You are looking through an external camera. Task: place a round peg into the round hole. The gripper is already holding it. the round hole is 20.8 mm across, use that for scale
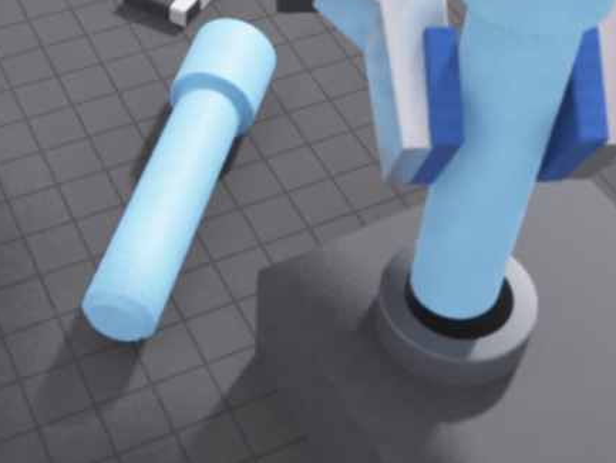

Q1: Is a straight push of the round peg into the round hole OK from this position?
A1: Yes. It's lined up and straight, so guide it straight in.
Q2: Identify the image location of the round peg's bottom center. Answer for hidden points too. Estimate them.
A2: (452, 288)
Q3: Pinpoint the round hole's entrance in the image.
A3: (458, 294)
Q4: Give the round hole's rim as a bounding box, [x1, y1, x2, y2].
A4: [403, 251, 514, 339]
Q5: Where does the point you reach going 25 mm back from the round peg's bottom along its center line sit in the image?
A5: (476, 199)
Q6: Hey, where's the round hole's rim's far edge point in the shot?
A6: (469, 253)
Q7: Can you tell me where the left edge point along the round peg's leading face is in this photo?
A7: (420, 280)
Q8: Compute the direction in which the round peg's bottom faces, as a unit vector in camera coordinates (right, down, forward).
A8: [-0.03, 0.62, 0.78]
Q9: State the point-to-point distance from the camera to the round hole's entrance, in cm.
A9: 20.4 cm
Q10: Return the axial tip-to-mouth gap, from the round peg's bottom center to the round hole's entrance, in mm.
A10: 2
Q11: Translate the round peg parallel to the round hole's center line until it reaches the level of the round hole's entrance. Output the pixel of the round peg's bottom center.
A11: (451, 294)
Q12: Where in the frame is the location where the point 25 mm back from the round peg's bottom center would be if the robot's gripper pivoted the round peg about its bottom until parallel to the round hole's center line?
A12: (476, 199)
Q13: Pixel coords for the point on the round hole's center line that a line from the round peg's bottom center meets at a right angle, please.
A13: (460, 288)
